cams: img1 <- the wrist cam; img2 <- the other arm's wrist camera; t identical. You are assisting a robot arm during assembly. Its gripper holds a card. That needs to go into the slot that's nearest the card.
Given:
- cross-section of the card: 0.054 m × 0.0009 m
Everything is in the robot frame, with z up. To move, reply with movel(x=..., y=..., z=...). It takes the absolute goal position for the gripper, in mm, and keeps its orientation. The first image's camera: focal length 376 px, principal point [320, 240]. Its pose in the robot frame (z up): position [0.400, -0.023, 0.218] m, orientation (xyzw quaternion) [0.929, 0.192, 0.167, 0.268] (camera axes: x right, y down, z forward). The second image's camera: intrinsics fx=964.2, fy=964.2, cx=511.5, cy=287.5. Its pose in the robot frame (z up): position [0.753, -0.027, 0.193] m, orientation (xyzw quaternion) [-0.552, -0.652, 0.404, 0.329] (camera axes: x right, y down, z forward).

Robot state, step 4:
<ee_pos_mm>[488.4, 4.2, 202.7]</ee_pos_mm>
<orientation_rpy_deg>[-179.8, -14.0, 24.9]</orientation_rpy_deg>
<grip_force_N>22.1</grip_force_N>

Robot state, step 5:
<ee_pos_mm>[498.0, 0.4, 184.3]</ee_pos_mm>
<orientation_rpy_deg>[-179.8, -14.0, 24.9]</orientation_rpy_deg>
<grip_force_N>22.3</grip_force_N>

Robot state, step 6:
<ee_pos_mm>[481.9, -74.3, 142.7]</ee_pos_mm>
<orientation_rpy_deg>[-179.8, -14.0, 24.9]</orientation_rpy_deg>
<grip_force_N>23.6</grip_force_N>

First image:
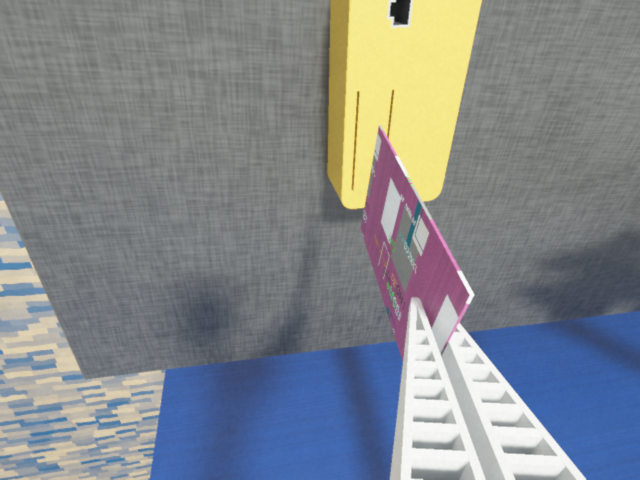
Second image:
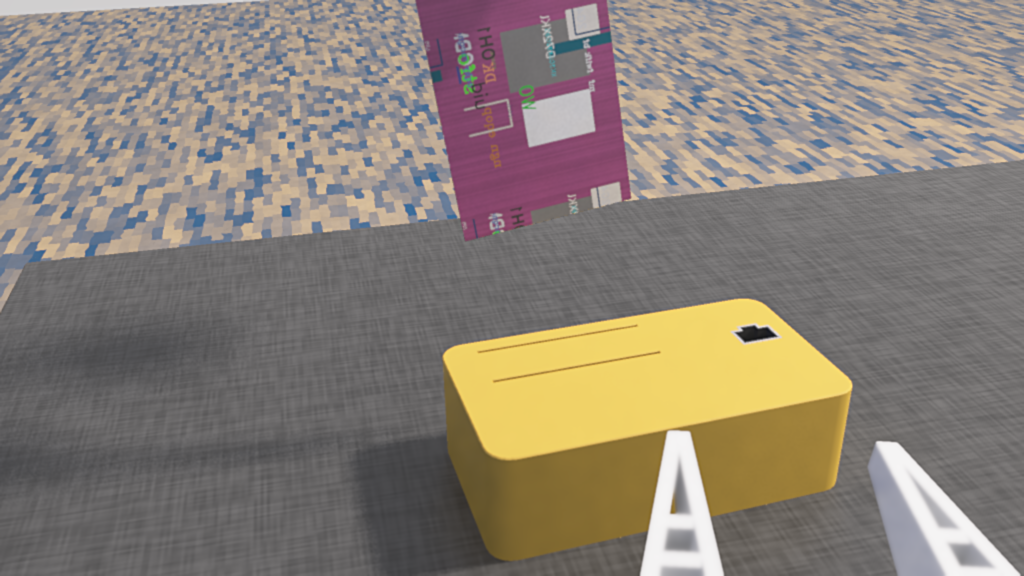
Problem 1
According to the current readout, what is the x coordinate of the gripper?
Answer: 481.9
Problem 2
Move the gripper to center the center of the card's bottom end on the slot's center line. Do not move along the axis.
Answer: movel(x=485.7, y=-70.6, z=142.7)
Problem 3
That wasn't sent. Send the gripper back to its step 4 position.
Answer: movel(x=488.4, y=4.2, z=202.7)
